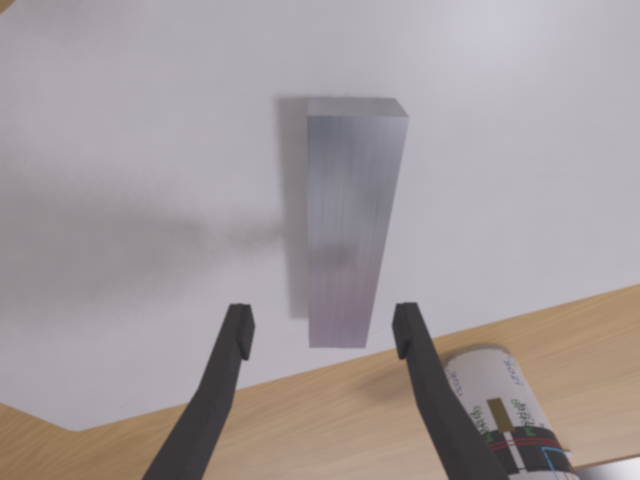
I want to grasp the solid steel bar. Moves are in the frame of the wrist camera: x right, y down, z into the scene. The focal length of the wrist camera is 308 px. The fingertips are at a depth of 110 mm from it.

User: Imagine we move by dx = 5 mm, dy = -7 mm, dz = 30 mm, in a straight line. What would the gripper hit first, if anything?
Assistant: Nothing

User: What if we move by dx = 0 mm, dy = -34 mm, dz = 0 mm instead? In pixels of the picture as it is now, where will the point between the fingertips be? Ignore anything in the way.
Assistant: (323, 220)

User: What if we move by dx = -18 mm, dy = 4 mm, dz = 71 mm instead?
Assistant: (290, 291)

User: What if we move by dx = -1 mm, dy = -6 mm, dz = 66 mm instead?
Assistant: (321, 275)

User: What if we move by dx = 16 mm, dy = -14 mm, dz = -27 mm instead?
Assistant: (383, 286)

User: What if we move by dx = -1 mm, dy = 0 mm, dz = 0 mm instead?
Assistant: (321, 314)

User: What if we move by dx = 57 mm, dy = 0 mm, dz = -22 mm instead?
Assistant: (520, 332)

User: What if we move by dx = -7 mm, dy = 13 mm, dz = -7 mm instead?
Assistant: (301, 357)
